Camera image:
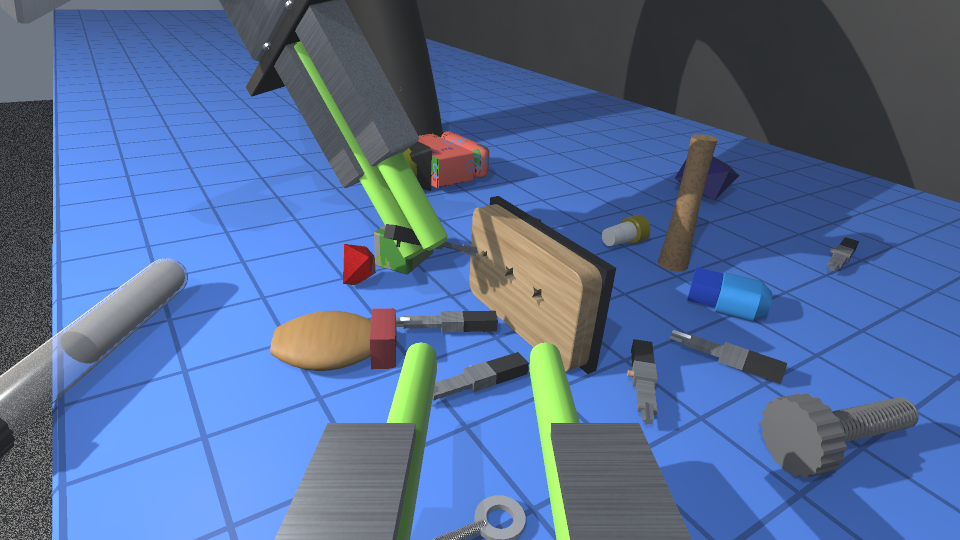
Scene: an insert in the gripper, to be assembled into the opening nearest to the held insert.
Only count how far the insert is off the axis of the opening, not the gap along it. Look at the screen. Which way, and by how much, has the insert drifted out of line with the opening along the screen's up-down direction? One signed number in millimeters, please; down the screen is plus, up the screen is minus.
-3 mm

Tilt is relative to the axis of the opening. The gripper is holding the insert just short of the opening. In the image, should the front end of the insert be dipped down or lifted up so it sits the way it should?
up

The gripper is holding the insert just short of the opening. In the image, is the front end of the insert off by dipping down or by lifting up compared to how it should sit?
down

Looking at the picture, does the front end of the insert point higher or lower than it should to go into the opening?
lower

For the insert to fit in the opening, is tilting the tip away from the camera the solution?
No

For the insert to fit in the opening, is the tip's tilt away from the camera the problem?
Yes

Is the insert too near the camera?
No
